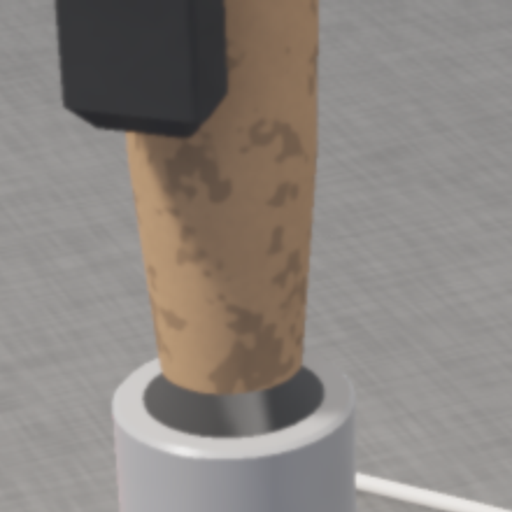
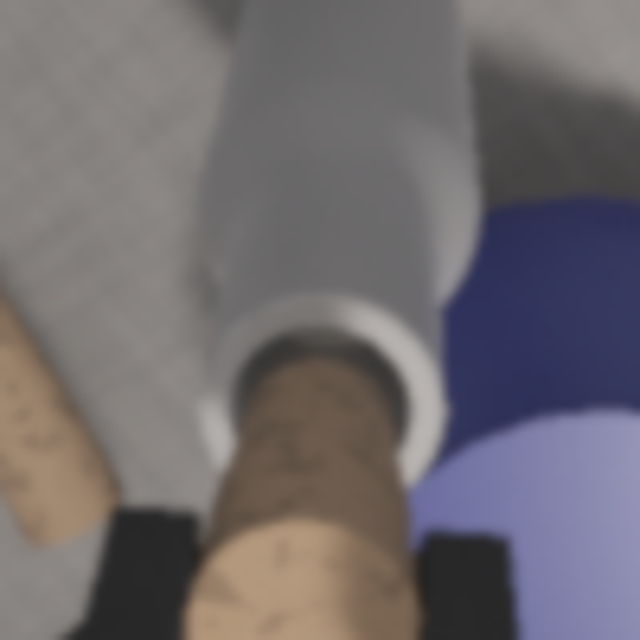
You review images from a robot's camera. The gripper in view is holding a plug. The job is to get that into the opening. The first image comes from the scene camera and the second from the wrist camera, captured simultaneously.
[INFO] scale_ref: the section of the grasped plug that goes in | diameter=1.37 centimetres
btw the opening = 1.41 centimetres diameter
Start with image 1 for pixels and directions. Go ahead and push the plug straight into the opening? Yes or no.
Yes. It's lined up and straight, so guide it straight in.
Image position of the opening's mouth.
(233, 394)
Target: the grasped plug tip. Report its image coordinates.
(231, 360)
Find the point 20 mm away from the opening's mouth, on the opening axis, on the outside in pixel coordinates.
(223, 146)
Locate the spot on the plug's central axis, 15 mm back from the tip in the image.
(223, 174)
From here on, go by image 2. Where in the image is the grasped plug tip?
(318, 427)
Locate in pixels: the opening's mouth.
(320, 412)
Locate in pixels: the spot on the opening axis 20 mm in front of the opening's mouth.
(310, 522)
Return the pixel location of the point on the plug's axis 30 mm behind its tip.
(304, 607)
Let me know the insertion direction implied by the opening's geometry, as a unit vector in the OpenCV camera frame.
[0.03, -0.41, 0.91]
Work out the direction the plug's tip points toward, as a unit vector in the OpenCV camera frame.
[0.03, -0.41, 0.91]
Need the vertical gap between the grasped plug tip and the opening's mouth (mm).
2.9 mm
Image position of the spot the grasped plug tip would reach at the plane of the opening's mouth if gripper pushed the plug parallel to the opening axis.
(320, 413)
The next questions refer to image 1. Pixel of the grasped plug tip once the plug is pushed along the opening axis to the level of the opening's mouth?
(232, 394)
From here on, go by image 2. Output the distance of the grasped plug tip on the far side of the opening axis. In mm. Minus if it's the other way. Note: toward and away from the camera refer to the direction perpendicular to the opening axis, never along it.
0.1
